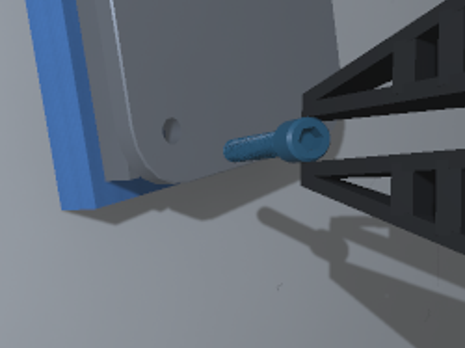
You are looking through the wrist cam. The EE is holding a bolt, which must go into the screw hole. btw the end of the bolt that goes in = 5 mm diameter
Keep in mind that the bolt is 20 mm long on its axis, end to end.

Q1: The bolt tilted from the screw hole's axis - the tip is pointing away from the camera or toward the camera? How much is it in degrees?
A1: away, 23°

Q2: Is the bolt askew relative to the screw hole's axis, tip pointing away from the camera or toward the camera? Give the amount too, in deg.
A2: away, 23°

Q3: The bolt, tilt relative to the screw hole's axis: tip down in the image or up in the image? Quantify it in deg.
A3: down, 3°

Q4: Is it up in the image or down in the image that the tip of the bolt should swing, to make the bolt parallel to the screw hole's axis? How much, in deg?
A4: up, 3°

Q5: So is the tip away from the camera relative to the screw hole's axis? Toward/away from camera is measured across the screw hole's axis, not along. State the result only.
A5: yes

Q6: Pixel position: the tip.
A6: (233, 150)

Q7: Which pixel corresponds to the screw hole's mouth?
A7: (172, 131)

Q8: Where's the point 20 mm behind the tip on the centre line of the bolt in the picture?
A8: (309, 139)

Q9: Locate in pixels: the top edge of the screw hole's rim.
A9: (170, 117)

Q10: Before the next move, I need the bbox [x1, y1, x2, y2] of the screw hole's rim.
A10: [162, 117, 181, 144]

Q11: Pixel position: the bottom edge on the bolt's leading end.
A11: (235, 162)

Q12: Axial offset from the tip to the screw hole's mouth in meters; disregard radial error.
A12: 0.0110 m

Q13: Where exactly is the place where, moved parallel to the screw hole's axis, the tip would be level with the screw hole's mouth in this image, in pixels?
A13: (186, 155)

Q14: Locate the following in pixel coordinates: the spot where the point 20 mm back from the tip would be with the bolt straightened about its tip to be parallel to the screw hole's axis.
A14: (345, 140)

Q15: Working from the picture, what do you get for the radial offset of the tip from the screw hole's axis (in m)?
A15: 0.0070 m
